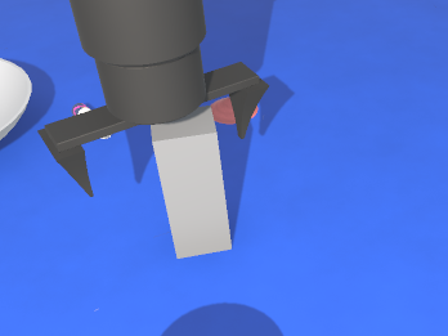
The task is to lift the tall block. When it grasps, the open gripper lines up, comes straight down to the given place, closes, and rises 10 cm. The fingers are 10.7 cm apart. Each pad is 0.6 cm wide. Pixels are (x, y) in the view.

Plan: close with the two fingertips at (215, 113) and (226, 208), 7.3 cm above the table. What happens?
It's held firmly, and lifts cleanly.
